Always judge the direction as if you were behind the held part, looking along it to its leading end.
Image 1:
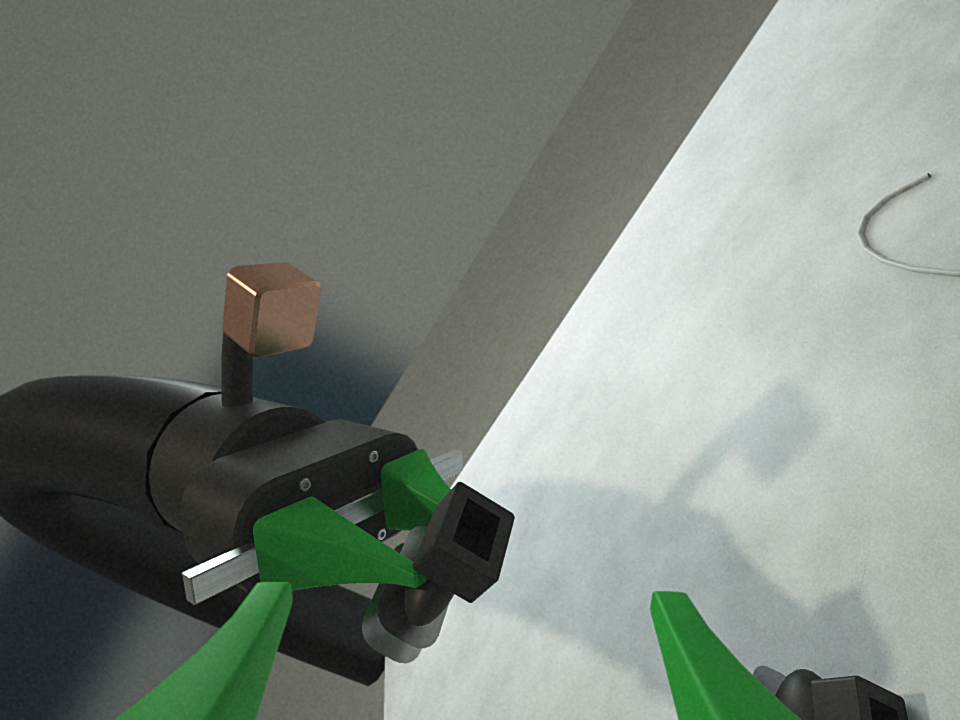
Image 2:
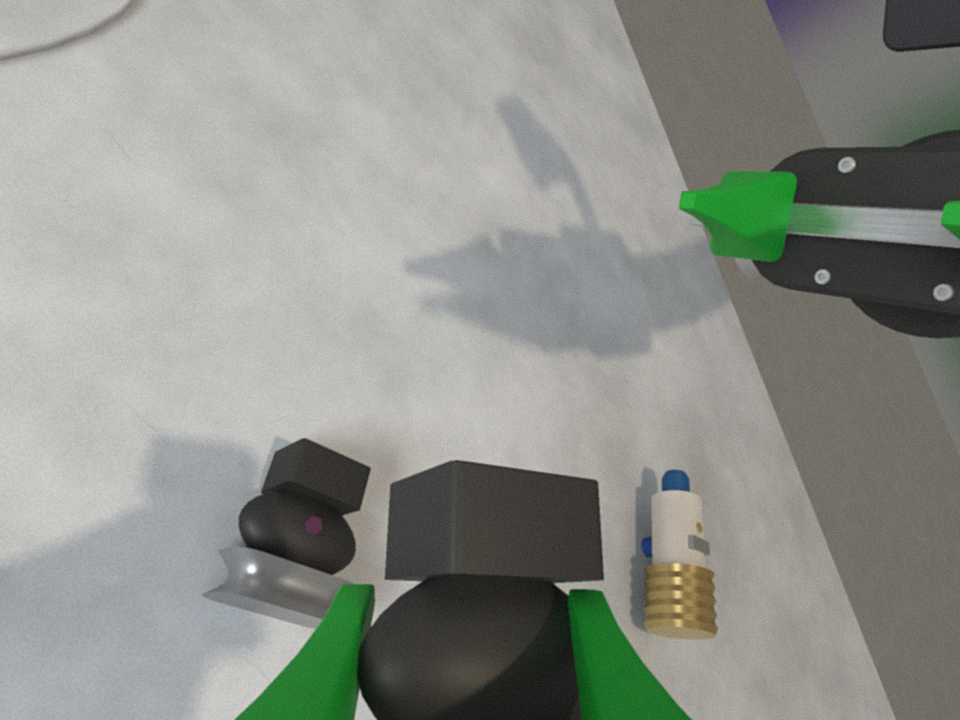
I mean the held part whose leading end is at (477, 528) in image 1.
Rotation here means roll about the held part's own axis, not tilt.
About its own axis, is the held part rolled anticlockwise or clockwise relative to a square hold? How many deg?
31 degrees clockwise
